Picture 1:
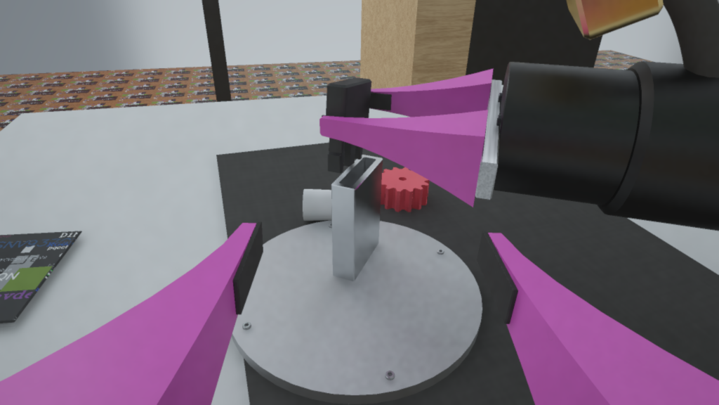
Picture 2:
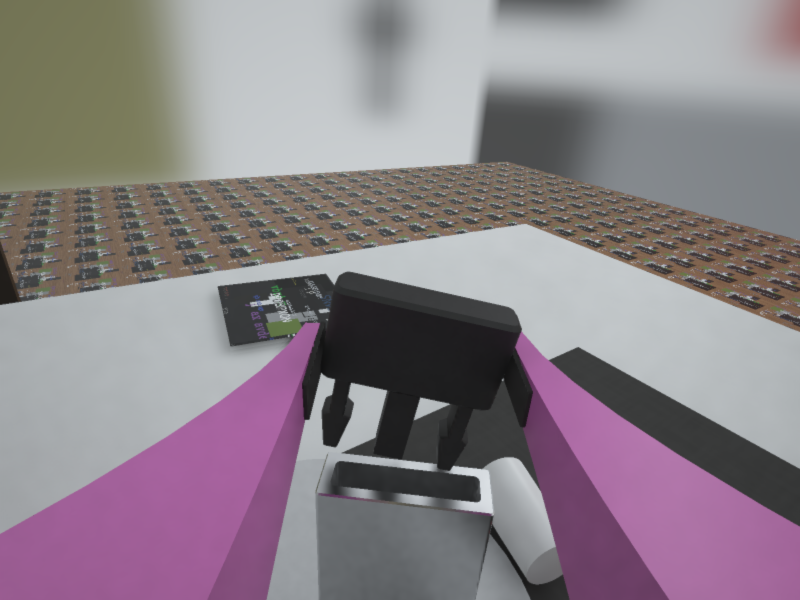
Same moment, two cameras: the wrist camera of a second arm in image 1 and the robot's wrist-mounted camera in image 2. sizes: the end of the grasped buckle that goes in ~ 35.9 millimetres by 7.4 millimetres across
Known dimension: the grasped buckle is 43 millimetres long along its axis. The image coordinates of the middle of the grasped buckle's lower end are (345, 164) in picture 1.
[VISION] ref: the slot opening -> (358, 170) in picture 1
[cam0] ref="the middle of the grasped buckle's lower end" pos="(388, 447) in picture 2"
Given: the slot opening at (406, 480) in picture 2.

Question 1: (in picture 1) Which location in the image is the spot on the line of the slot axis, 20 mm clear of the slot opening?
(359, 136)
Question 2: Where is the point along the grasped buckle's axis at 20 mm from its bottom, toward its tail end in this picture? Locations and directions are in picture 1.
(348, 127)
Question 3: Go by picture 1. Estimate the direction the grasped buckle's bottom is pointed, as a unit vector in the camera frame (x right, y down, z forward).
[-0.07, 0.93, 0.37]
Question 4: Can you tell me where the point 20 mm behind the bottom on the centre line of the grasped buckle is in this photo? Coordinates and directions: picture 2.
(405, 385)
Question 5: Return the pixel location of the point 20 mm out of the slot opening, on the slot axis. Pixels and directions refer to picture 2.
(411, 417)
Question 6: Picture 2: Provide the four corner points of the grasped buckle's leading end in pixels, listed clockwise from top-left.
(328, 424), (449, 449), (451, 471), (322, 444)
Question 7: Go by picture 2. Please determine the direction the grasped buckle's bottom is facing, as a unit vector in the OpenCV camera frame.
[-0.21, 0.87, 0.45]
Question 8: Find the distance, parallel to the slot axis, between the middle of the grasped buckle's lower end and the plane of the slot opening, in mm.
4.9 mm
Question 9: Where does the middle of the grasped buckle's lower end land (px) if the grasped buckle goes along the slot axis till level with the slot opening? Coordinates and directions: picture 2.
(387, 461)
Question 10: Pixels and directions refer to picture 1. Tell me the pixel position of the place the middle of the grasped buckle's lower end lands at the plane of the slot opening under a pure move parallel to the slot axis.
(345, 172)
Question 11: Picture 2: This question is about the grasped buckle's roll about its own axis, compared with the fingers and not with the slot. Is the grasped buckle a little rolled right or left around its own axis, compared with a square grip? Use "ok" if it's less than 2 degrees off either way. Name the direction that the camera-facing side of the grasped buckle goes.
Left
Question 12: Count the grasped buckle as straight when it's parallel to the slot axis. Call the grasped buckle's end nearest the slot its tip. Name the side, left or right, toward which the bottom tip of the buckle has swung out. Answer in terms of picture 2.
left
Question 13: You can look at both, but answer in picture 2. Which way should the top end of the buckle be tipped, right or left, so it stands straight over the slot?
It should be tipped left.
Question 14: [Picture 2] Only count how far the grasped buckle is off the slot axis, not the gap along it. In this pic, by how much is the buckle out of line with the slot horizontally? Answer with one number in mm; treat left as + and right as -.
+5.0 mm
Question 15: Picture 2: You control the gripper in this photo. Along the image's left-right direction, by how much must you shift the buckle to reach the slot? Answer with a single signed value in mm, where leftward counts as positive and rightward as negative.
-5.0 mm
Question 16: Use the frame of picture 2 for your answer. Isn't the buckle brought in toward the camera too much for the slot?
No
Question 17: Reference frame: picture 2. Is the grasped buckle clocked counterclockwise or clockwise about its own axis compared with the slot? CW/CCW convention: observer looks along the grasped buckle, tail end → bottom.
Counterclockwise
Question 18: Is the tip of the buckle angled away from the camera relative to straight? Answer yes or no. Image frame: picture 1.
no
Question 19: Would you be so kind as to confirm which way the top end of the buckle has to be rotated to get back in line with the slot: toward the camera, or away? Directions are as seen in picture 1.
Toward
